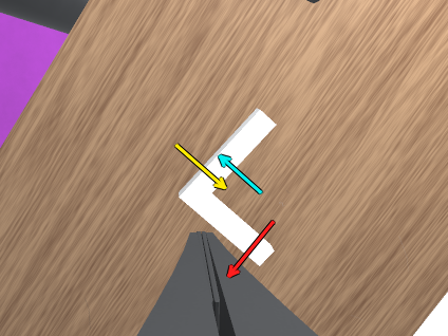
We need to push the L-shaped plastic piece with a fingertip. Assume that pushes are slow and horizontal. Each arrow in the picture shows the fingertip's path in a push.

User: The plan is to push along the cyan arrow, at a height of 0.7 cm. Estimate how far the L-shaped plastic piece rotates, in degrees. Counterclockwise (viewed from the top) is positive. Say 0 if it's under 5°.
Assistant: 14
